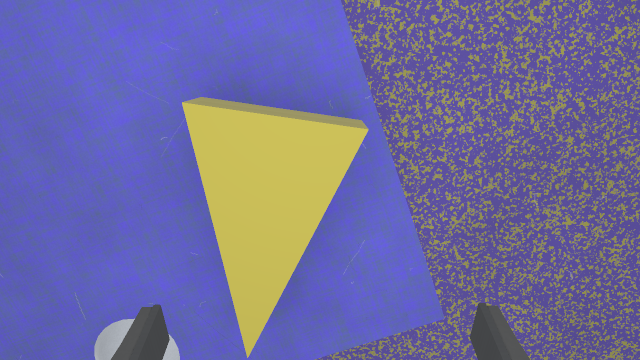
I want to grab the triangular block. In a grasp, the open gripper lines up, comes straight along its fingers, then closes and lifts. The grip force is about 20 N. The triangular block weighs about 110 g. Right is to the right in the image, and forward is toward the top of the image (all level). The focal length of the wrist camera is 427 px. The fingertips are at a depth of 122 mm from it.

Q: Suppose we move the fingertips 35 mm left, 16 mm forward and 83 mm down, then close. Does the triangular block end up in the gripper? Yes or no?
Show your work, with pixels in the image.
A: Open fingertips: (149, 187) and (339, 186)
Their height above the table: 7 mm
Way in: clear.
The fingers overlap it by 25 mm from their tips.
Width at the pads: 53 mm
Once gripped, the pads press on it about 20° from head-on.
Weight: about 110 g
Center of mass: (269, 195)
The pads can hold that.
Answer: Yes
